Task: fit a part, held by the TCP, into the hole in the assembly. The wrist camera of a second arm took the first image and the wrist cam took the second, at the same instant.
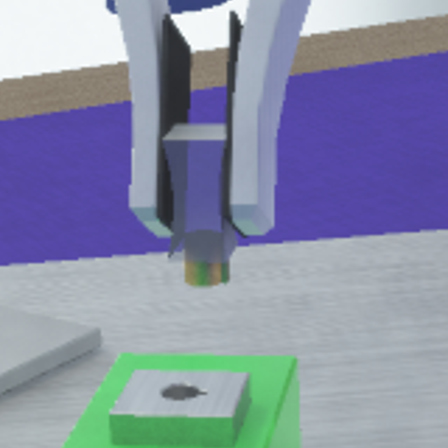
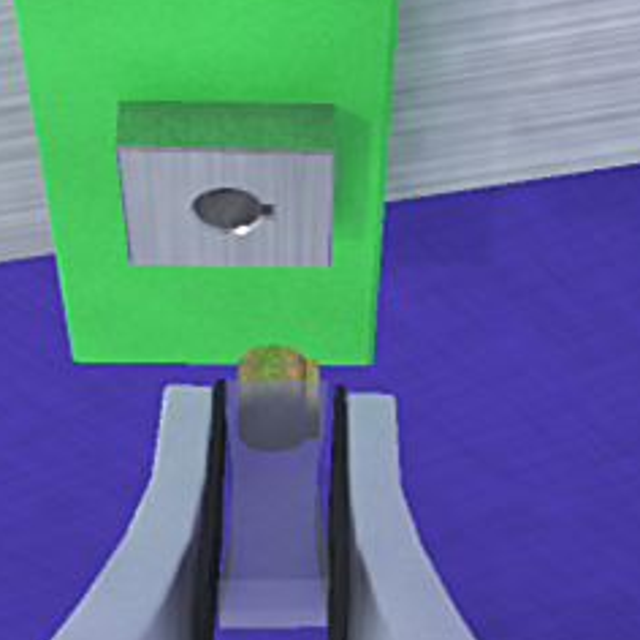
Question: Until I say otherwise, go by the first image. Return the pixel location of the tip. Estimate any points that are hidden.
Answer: [204, 281]
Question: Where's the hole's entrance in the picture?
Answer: [180, 391]
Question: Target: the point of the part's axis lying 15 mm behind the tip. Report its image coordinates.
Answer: [201, 197]
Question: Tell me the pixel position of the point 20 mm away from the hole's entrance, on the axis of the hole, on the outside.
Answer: [174, 285]
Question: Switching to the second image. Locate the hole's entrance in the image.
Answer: [227, 211]
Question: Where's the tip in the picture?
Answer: [272, 362]
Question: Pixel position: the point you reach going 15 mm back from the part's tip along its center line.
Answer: [274, 495]
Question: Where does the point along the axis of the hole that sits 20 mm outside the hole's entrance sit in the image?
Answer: [223, 373]
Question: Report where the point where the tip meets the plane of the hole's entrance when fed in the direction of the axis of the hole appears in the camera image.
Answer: [274, 198]
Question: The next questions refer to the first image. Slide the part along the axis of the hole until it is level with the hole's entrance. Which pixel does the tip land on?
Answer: [210, 386]
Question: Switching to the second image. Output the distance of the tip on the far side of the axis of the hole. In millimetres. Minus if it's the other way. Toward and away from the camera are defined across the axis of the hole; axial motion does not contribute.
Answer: -2.5
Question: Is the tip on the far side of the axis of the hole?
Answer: No
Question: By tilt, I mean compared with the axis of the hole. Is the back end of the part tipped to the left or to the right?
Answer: right
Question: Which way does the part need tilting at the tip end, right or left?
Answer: Right
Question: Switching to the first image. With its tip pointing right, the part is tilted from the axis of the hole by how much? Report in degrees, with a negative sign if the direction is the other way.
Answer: -1.4
